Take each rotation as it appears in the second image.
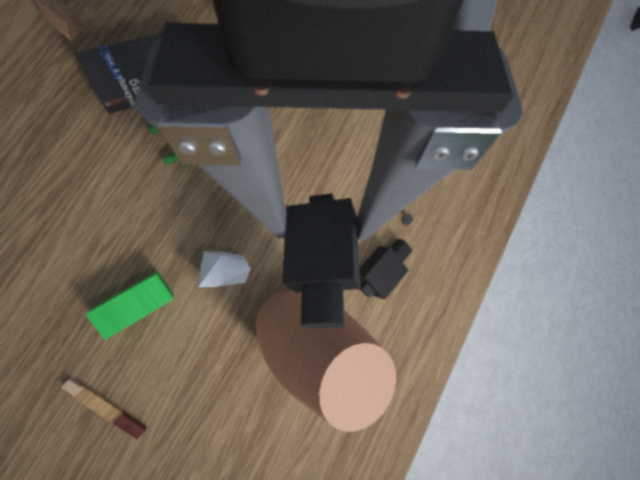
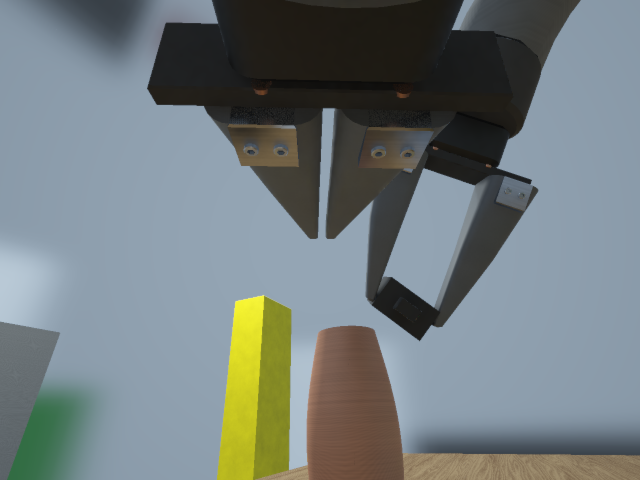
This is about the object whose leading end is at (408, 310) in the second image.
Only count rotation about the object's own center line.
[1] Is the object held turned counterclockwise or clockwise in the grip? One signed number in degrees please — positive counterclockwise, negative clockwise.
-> -15
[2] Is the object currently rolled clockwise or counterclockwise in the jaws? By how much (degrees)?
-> Clockwise, 15°
